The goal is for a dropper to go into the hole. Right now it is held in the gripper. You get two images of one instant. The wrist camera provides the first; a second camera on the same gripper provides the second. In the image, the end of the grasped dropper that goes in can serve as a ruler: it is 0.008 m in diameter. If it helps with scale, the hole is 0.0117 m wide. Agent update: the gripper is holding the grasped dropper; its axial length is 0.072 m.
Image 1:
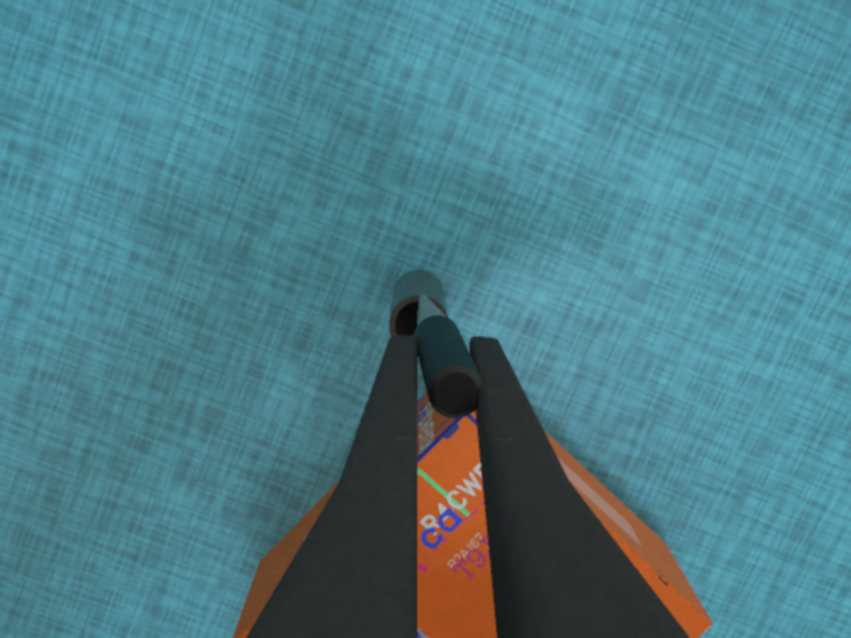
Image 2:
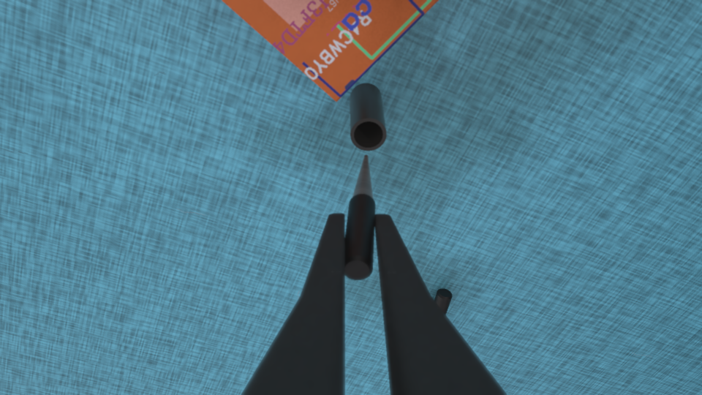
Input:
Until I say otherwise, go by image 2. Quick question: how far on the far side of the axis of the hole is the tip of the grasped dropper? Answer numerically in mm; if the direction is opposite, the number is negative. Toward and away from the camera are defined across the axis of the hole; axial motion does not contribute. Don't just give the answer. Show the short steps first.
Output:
Image 2: tip at (366, 156), hole at (368, 134)
Image 1: tip at (422, 297), hole at (419, 325)
Let g be the gap along the axis, d the offset away from image 2's camera, and s the offset to the right in image 2
s ≈ -1.5 mm
In image 2 it looks 8.5 mm out along the axis: 0.44 g + 0.9 d + 0.01 s = 8.5
In image 1 it looks -6.4 mm out along the axis: 0.22 g - 0.97 d + 0.06 s = -6.4
Solving: g = 4.1 mm, d = 7.4 mm
Answer: 7.4
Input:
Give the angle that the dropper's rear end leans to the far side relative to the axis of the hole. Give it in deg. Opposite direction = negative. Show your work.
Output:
Tip at (366, 156)
50 mm back along its center line: (360, 226)
If it were straight, that would be at (370, 230)
The difference has a component of 3.9 px to the near side
At about 2.51 px/mm, that's 3.9 / 2.51 = 1.6 mm
Its rear end leans asin(1.6 / 50) = 2° that way, so its tip points to the far side
Answer: -2
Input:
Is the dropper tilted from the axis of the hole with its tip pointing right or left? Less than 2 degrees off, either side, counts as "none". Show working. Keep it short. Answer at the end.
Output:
Tip at (366, 156)
50 mm back along its center line: (360, 226)
If it were straight, that would be at (370, 230)
The difference has a component of 10.0 px left
At about 3.11 px/mm, that's 10.0 / 3.11 = 3.2 mm
Its rear end leans asin(3.2 / 50) = 4° that way, so its tip points right
Answer: Right
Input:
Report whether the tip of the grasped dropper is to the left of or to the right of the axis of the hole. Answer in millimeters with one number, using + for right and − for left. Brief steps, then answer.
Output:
Tip at (366, 156), hole at (368, 134)
Gap along the axis ≈ 4.1 mm
Pushed straight in, it lands at (365, 151)
Its miss has a component of 3.7 px left
Scale that way ≈ 2.48 px/mm
Offset = 3.7 / 2.48 = 1.5 mm
Answer: -1.5
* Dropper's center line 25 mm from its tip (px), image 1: (431, 323)
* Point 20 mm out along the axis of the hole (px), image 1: (419, 344)
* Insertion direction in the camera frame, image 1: [-0.01, -0.20, 0.98]
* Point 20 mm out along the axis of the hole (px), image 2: (370, 158)
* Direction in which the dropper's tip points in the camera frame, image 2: [0.06, -0.52, 0.85]
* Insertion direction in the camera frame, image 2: [-0.01, -0.54, 0.84]
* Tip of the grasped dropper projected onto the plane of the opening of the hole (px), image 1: (422, 294)
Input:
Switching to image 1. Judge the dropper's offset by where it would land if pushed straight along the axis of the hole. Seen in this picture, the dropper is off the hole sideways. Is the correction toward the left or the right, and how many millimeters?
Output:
Toward the left, 0.9 mm
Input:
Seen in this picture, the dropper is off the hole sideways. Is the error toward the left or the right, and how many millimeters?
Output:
Toward the right, 0.9 mm
